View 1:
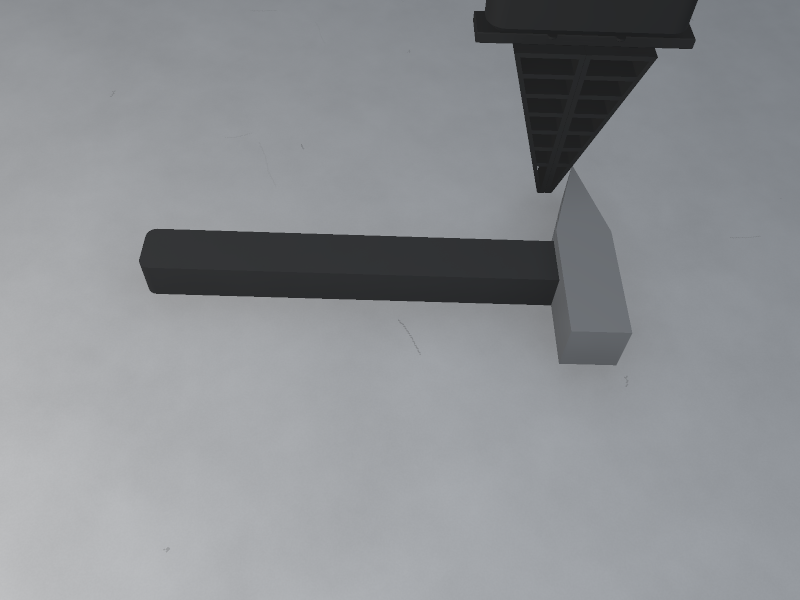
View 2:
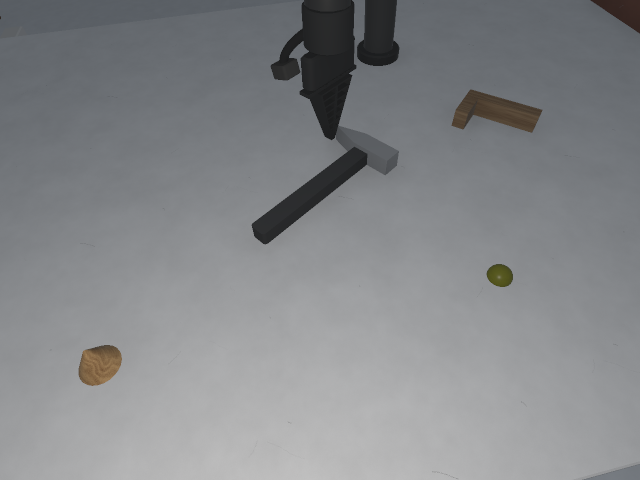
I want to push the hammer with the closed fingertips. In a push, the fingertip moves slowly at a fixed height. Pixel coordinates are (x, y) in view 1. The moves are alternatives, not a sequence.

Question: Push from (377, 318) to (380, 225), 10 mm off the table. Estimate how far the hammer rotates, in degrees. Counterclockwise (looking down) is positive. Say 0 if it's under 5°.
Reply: -28

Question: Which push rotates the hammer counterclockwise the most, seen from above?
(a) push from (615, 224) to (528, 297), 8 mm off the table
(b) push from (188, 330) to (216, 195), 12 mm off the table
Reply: (a)

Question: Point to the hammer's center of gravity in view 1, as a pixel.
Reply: (556, 274)

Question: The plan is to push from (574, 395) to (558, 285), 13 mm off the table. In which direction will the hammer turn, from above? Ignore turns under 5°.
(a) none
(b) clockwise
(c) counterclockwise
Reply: a

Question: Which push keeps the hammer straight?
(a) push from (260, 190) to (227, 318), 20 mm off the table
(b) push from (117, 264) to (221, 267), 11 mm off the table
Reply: (b)

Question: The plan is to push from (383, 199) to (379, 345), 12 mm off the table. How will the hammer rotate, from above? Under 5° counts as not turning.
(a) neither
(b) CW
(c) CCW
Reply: c

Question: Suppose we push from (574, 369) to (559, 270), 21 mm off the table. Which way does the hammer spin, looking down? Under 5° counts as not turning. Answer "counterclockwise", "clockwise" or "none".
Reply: none

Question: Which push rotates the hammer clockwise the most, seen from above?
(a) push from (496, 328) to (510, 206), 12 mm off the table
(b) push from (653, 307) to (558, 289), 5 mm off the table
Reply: (a)

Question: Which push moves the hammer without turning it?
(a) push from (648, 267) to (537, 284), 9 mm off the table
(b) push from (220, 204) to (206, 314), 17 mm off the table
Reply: (a)
